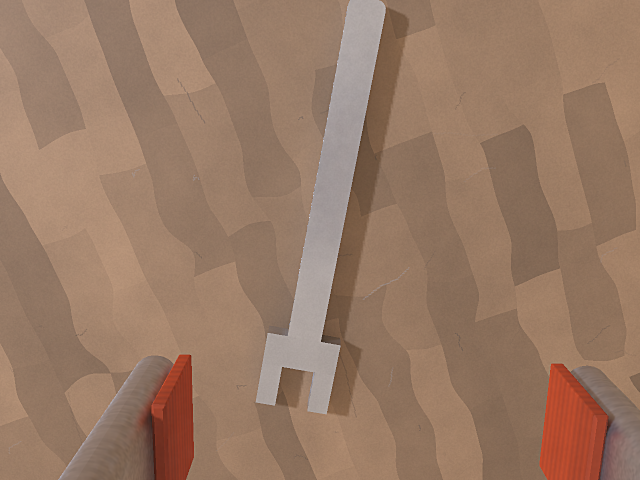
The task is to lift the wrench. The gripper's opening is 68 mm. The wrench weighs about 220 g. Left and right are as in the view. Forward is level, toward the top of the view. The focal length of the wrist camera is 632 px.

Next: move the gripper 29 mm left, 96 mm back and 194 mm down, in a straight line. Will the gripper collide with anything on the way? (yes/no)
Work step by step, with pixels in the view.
Path of the gripper's tip: (368, 410) to (285, 394)
Height above the table: 165 mm to -29 mm
After 187 mm, a finger hits the table at (365, 377).
Answer: yes
